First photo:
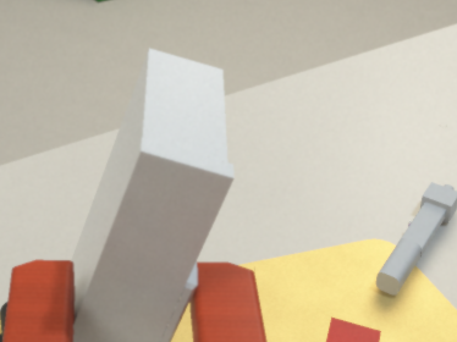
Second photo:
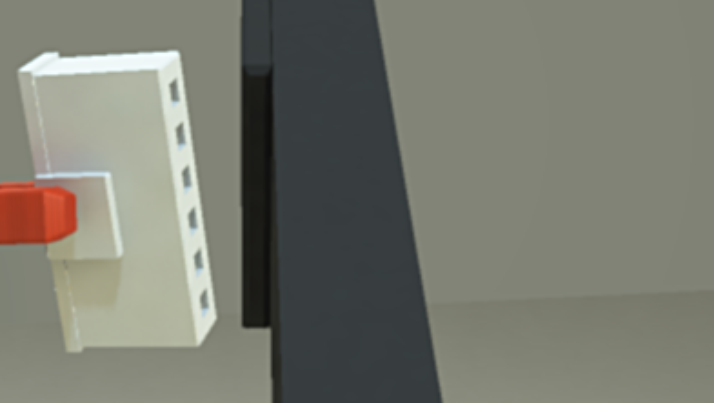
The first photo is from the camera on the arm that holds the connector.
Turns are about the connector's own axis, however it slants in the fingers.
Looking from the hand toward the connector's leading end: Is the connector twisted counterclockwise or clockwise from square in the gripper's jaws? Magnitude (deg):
clockwise, 17°
